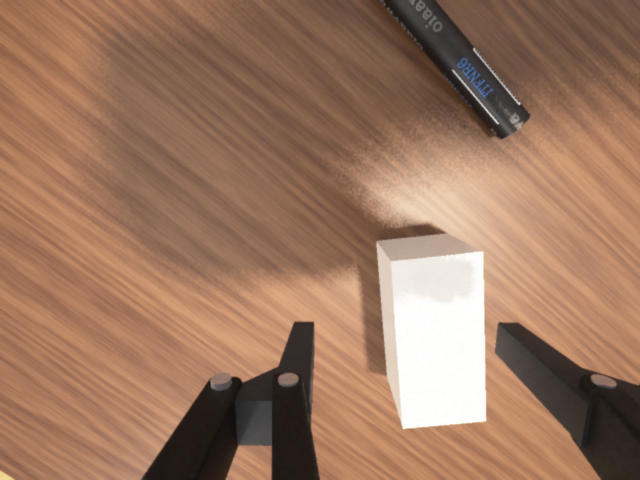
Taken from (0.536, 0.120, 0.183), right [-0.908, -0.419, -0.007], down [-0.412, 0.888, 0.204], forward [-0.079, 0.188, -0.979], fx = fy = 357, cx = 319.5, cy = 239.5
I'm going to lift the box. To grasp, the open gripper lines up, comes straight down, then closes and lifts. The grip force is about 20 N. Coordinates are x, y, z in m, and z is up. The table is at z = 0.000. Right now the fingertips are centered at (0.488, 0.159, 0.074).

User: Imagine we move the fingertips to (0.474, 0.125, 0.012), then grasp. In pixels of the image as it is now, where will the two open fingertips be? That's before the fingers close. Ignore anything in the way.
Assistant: (371, 228) and (495, 229)

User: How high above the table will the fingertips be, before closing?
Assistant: 0.012 m

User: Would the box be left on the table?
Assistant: Yes
